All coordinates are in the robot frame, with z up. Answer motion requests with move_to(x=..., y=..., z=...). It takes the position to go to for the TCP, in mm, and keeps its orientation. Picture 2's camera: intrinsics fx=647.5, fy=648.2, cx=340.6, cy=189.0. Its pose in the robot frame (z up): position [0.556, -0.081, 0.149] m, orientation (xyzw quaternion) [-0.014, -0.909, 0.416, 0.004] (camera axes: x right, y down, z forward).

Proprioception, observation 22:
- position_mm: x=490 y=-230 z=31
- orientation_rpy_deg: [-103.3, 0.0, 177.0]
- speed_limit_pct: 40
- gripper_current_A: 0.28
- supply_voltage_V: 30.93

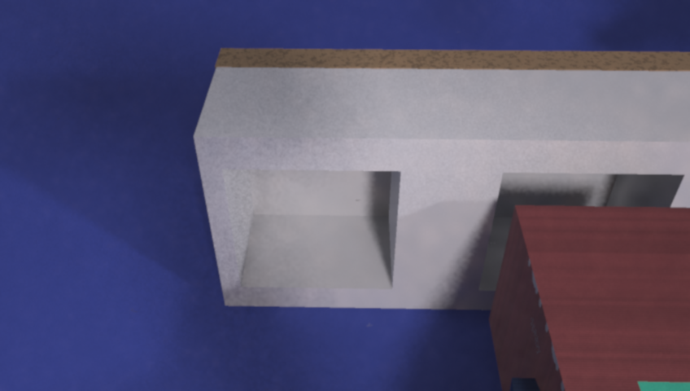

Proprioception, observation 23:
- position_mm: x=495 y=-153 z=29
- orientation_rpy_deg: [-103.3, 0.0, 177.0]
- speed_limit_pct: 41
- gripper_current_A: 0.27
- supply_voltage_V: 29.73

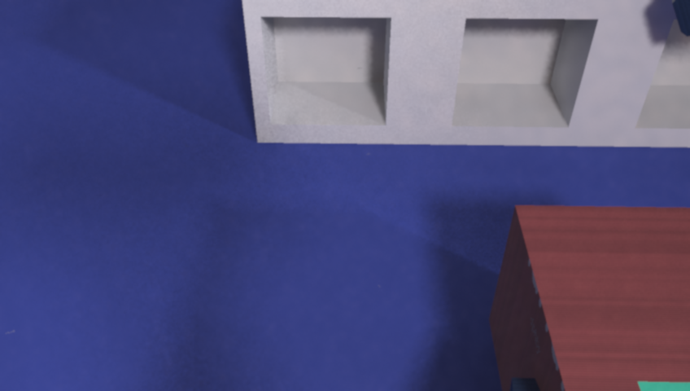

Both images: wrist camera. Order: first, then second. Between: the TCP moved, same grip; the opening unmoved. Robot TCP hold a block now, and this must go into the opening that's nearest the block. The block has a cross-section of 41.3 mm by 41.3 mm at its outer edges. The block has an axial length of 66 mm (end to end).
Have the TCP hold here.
move_to(x=495, y=-153, z=29)
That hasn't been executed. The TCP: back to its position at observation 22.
move_to(x=490, y=-230, z=31)
